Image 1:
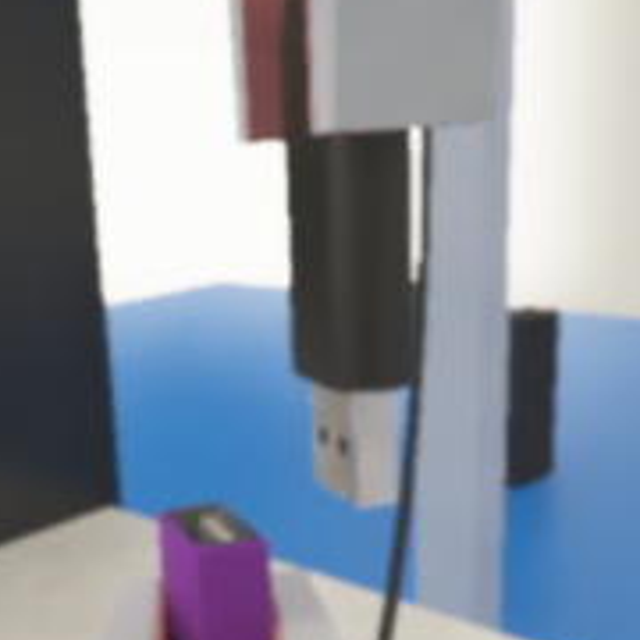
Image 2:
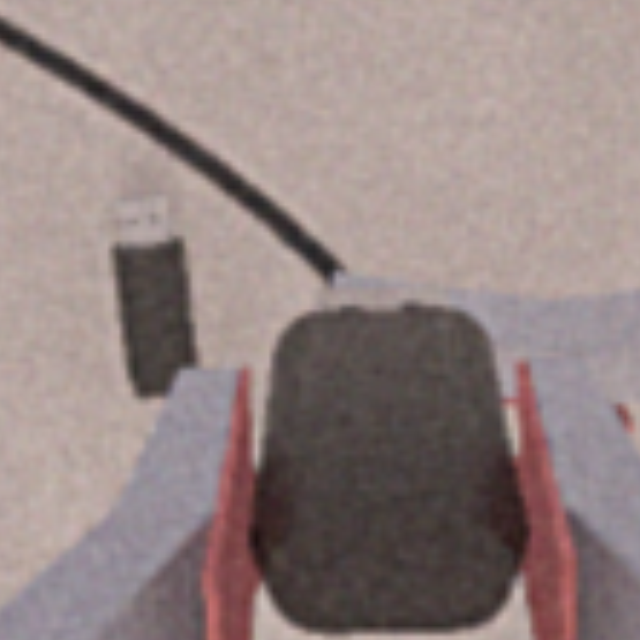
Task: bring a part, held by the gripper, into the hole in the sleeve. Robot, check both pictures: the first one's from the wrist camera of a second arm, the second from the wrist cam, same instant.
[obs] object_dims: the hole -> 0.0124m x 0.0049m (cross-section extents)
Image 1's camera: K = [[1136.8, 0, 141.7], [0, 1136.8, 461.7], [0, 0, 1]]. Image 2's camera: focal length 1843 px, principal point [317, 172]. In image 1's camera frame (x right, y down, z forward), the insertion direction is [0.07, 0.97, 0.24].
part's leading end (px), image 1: [354, 491]
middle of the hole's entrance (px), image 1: [209, 523]
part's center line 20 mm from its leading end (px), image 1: [349, 301]
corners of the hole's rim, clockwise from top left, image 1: [170, 511], [214, 505], [252, 537], [203, 544]
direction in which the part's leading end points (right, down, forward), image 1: [0.07, 0.97, 0.24]
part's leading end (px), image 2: [381, 310]
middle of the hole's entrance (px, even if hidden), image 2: [405, 477]
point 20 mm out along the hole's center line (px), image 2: [411, 579]
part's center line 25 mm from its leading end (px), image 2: [384, 417]
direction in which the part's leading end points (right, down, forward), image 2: [0.02, -0.25, 0.97]
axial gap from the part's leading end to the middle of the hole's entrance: 0.9 mm
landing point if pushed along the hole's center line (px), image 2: [381, 307]
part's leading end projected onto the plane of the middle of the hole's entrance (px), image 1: [354, 499]
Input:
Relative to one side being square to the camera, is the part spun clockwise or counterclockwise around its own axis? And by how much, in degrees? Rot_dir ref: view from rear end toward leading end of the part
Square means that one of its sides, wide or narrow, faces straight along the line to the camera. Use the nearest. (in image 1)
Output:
counterclockwise, 22 deg
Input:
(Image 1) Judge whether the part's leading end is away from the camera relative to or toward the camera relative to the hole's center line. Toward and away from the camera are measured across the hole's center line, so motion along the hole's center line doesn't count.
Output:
away
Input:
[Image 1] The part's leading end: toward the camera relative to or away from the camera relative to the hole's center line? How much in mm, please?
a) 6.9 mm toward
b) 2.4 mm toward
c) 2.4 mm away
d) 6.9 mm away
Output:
d
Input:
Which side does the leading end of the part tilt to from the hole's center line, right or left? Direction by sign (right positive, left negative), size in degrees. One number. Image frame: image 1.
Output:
0
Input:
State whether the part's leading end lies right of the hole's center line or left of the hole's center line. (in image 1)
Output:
right
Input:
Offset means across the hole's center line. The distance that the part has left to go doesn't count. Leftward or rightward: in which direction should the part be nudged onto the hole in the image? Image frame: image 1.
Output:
Leftward
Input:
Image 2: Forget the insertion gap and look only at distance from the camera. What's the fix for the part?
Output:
Move it away from the camera.
